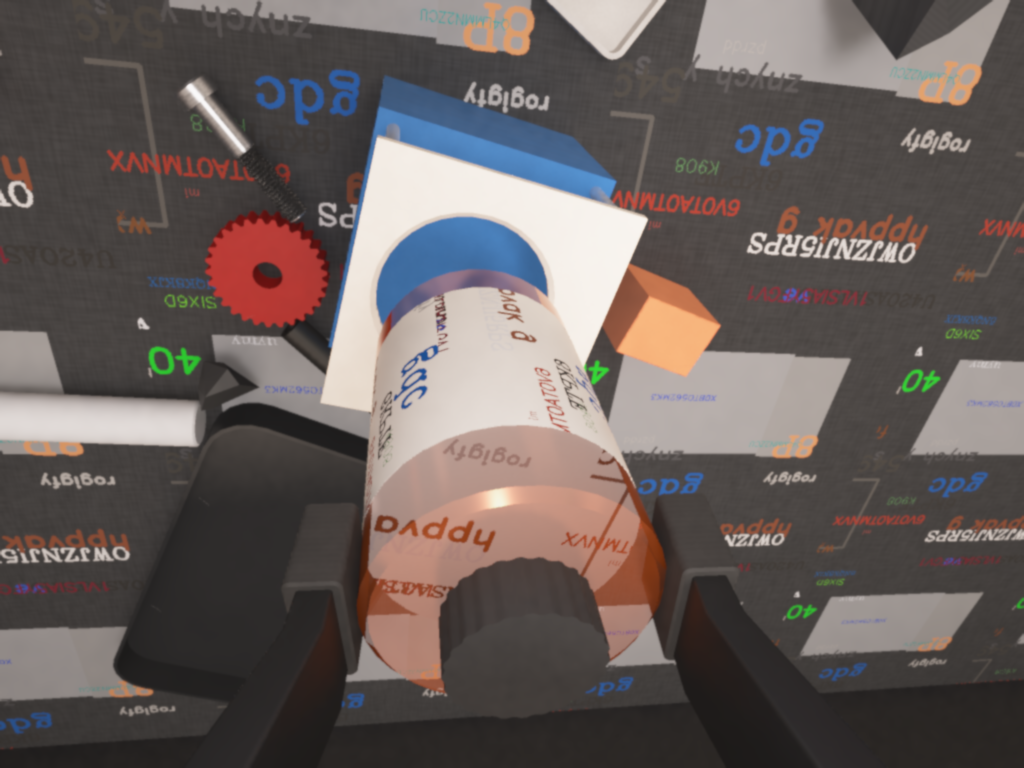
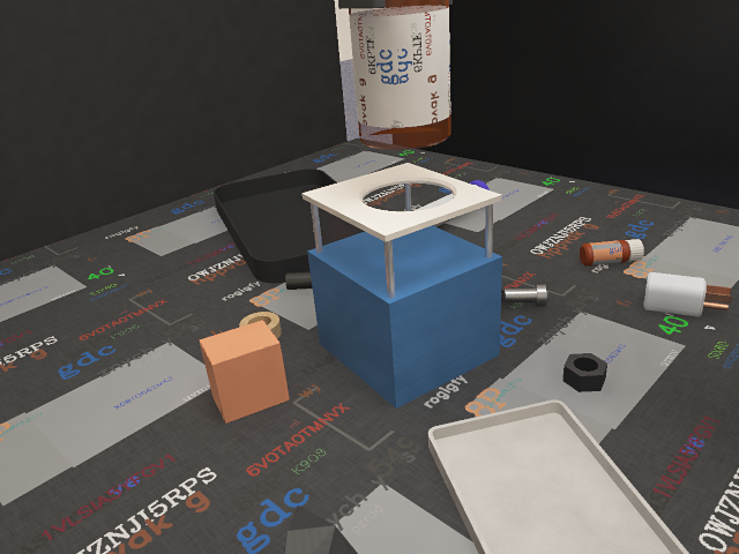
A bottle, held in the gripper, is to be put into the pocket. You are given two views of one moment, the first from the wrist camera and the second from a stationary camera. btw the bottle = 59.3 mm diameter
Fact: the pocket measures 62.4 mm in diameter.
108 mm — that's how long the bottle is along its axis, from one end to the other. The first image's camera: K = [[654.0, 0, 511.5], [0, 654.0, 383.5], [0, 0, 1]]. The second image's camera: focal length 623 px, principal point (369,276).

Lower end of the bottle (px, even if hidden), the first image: (473,356)
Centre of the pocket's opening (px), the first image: (464,303)
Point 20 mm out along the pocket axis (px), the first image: (468,329)
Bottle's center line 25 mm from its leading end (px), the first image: (481,401)
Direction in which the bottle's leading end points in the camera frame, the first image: [-0.13, -0.54, 0.83]
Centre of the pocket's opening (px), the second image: (407,193)
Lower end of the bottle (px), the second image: (405,137)
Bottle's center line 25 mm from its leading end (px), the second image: (403,98)
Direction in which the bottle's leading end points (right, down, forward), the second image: [0.08, 0.89, 0.46]
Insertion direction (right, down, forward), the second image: [0.07, 0.88, 0.46]
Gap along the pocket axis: 38 mm
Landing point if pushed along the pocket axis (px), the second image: (407,193)
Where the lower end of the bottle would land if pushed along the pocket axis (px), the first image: (464,303)

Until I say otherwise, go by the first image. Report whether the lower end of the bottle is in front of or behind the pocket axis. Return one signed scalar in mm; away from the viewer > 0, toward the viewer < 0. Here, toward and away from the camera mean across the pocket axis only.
0

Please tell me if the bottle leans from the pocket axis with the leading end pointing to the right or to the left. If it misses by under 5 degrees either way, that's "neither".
neither

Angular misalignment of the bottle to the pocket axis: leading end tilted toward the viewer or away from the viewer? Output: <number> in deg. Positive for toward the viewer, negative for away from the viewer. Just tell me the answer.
0
